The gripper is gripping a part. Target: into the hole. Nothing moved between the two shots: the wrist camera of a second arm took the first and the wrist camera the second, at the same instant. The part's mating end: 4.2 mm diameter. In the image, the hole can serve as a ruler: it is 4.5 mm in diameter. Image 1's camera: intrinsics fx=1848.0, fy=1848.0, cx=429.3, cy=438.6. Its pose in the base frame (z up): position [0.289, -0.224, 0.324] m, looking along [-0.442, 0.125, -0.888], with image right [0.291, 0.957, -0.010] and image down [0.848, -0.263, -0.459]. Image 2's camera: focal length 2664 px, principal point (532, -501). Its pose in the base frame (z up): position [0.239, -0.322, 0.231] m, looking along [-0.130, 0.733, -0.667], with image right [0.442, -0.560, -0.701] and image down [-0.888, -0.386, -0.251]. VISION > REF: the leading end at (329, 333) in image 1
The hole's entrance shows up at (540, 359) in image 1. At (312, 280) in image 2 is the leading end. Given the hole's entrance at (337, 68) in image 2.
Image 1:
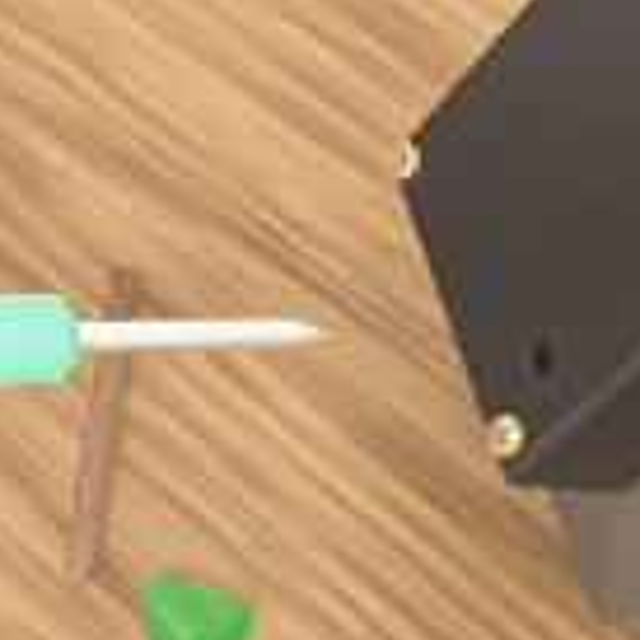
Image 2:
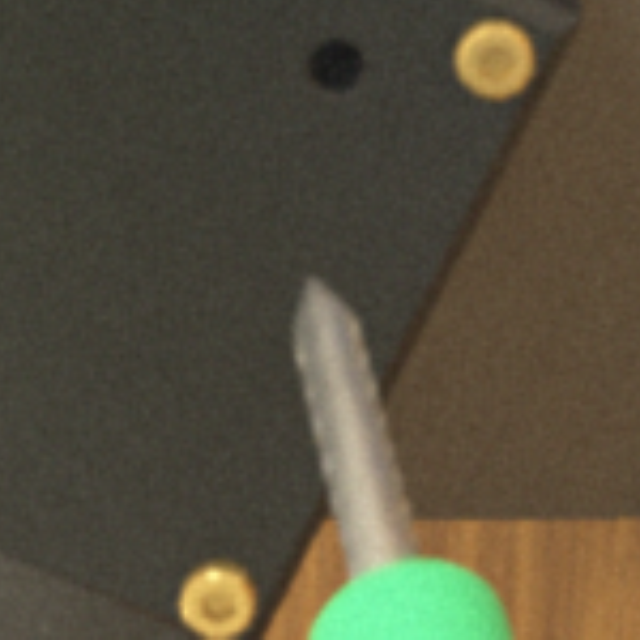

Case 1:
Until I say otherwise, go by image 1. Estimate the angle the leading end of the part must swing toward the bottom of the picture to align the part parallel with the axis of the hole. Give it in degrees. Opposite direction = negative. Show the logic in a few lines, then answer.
Leading end at (329, 333)
30 mm back along its center line: (119, 337)
If it were straight, that would be at (137, 309)
The difference has a component of 30.2 px toward the bottom of the picture
At about 7.86 px/mm, that's 30.2 / 7.86 = 3.8 mm
Its tail end leans asin(3.8 / 30) = 7° that way, so its leading end points toward the top of the picture
Final answer: +7
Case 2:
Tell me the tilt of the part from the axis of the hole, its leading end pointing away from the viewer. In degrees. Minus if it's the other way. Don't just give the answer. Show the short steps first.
Leading end at (329, 333)
30 mm back along its center line: (119, 337)
If it were straight, that would be at (137, 309)
The difference has a component of 19.3 px away from the viewer
At about 3.94 px/mm, that's 19.3 / 3.94 = 4.9 mm
Its tail end leans asin(4.9 / 30) = 9° that way, so its leading end points toward the viewer
Final answer: -9
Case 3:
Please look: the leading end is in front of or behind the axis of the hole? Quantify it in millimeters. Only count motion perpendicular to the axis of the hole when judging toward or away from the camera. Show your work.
Image 1: leading end at (329, 333), hole at (540, 359)
Image 2: leading end at (312, 280), hole at (337, 68)
Let g be the gap along the axis, d the offset away from image 1's camera, and s the offset downward in image 1
s ≈ 0.1 mm
In image 1 it looks 28.9 mm out along the axis: 0.74 g + 0.67 d = 28.9
In image 2 it looks 0.0 mm across the axis (right is positive): 0.54 d + 0.84 s = 0.0
Solving: g = 39.2 mm, d = -0.2 mm
Final answer: In front, 0.2 mm
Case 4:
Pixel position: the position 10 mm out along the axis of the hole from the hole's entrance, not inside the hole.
(489, 352)
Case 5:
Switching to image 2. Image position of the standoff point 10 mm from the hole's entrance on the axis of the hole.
(331, 115)
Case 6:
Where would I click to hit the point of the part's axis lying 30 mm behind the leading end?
(383, 554)
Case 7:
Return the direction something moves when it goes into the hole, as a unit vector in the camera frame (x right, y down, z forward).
[-0.03, -0.16, 0.99]
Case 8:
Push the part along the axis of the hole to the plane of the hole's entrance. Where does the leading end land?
(337, 67)
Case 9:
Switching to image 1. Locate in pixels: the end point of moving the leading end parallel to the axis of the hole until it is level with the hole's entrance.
(540, 359)
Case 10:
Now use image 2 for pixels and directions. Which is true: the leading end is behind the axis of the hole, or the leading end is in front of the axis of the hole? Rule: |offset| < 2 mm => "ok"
ok
